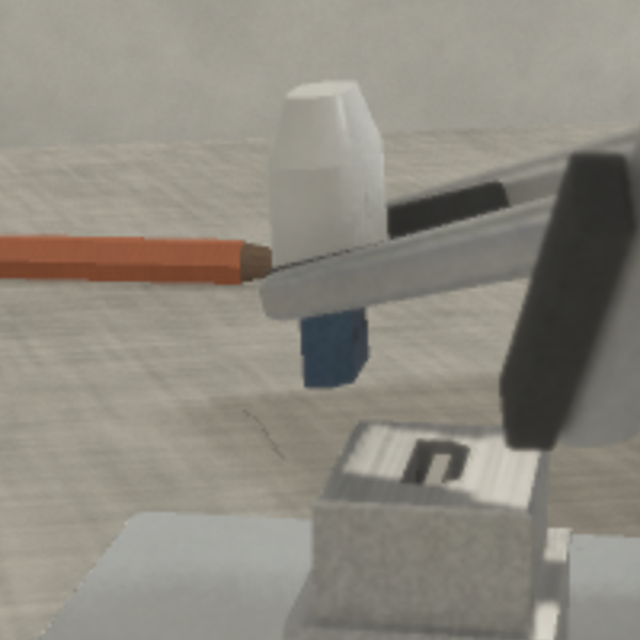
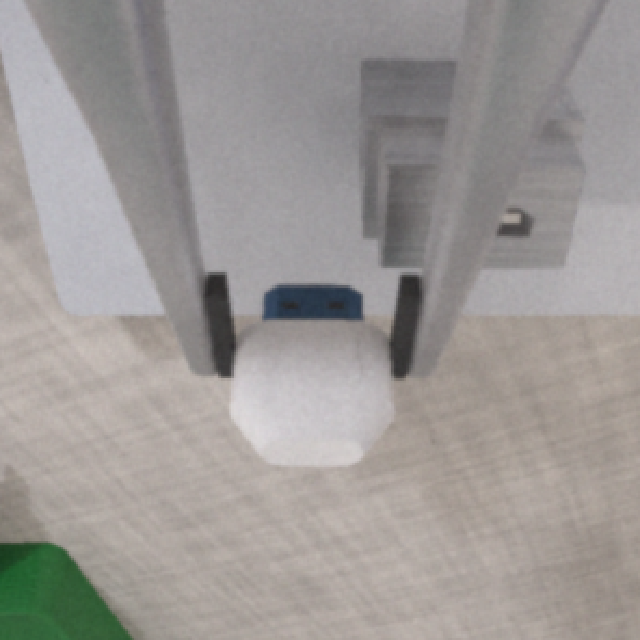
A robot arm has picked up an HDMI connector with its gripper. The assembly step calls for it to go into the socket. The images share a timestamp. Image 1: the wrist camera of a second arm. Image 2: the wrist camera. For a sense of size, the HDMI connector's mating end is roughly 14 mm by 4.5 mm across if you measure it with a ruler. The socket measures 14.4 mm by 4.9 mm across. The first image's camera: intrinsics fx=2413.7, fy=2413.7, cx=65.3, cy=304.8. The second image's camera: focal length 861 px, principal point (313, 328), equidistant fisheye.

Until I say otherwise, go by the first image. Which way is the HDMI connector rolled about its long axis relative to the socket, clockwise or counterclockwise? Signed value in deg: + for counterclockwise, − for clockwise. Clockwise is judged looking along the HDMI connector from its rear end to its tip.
-1
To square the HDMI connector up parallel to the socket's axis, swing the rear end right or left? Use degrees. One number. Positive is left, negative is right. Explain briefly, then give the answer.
Tip at (339, 372)
20 mm back along its center line: (326, 164)
If it were straight, that would be at (340, 164)
The difference has a component of 14.0 px left
At about 10.74 px/mm, that's 14.0 / 10.74 = 1.3 mm
Its rear end leans asin(1.3 / 20) = 4° that way, so its tip points right
Answer: -4
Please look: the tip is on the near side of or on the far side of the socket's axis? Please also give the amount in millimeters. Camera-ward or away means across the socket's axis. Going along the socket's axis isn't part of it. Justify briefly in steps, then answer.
The first image: tip at (339, 372), socket at (437, 462)
The second image: tip at (313, 294), socket at (481, 221)
Let g be the gap along the axis, d the offset away from the first image's camera, and s the offset to the right in the first image
s ≈ -8.8 mm
In the first image it looks 8.4 mm out along the axis: 0.96 g + 0.27 d + 0.01 s = 8.4
In the second image it looks -25.4 mm across the axis (right is positive): -0.98 d + 0.2 s = -25.4
Solving: g = 2.1 mm, d = 24.1 mm
Answer: 24.1 mm to the far side
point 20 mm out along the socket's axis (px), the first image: (440, 231)
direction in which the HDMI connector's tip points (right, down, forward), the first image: [0.08, 0.98, 0.19]
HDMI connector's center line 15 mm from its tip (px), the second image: (312, 376)
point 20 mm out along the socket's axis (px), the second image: (505, 321)
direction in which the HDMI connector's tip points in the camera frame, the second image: [0.00, -0.73, 0.68]
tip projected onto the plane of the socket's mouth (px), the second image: (313, 285)
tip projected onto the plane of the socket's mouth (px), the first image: (339, 392)
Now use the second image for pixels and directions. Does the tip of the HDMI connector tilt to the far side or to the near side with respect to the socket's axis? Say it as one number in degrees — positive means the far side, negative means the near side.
-4
